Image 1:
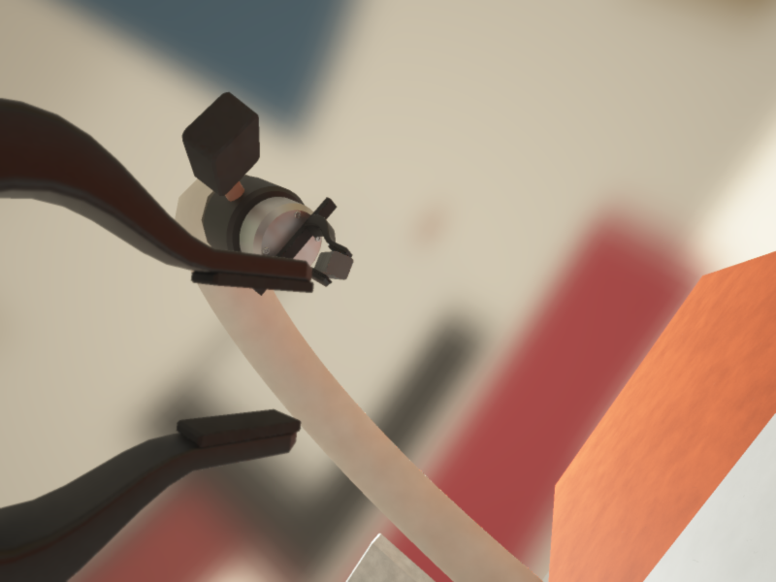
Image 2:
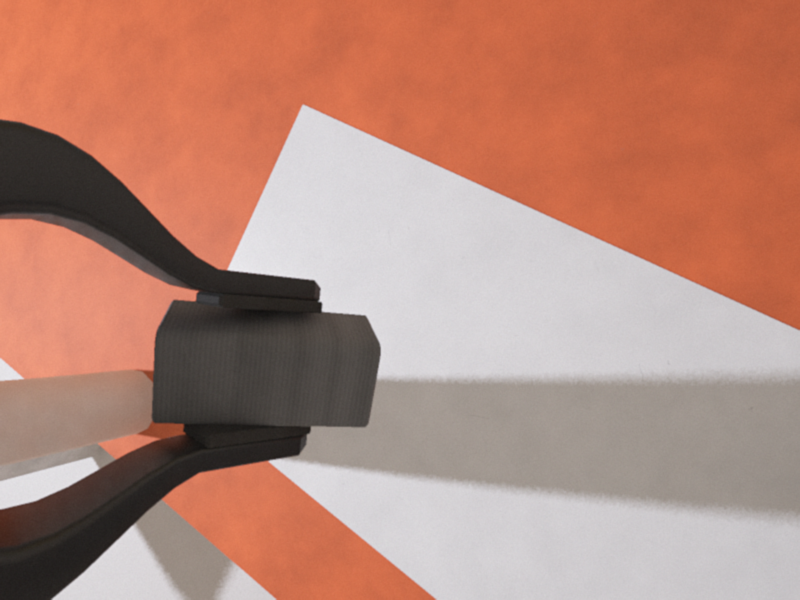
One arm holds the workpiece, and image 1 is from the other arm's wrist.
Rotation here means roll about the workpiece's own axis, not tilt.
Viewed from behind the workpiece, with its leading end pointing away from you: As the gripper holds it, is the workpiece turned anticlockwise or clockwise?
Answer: clockwise

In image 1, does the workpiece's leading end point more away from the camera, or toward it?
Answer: toward
